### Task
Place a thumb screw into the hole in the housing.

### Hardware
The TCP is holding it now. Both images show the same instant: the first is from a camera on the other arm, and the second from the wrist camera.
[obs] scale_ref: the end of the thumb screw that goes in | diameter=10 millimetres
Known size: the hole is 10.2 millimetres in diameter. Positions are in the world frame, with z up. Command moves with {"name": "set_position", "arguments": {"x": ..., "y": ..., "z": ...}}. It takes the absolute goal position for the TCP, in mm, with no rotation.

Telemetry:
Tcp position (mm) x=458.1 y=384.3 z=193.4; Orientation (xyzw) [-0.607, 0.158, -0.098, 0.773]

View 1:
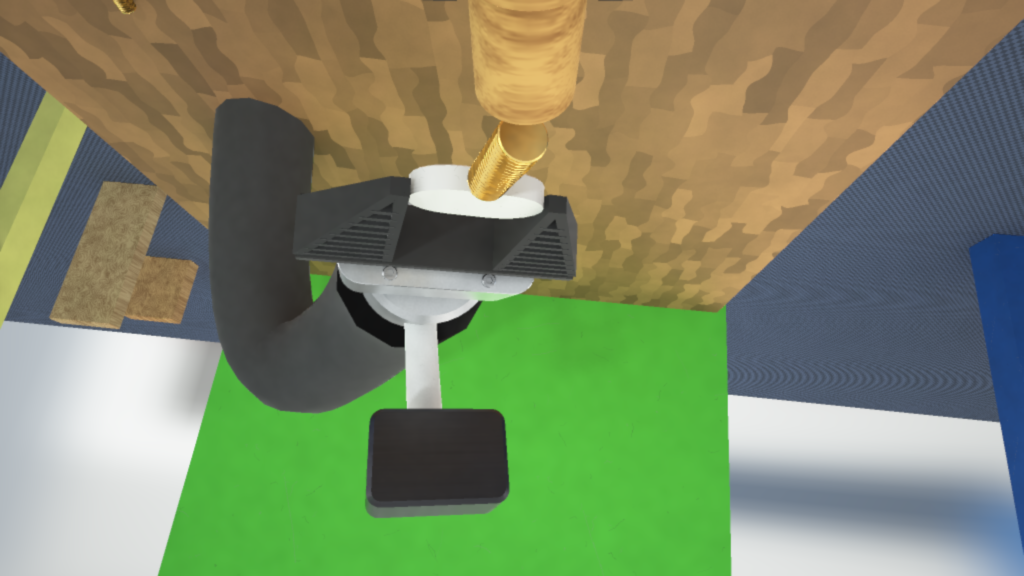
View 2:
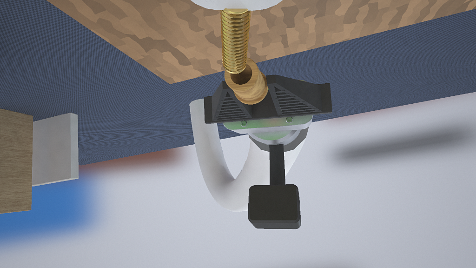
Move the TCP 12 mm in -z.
{"name": "set_position", "arguments": {"x": 458.1, "y": 384.3, "z": 181.4}}

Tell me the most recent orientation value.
[-0.607, 0.158, -0.098, 0.773]
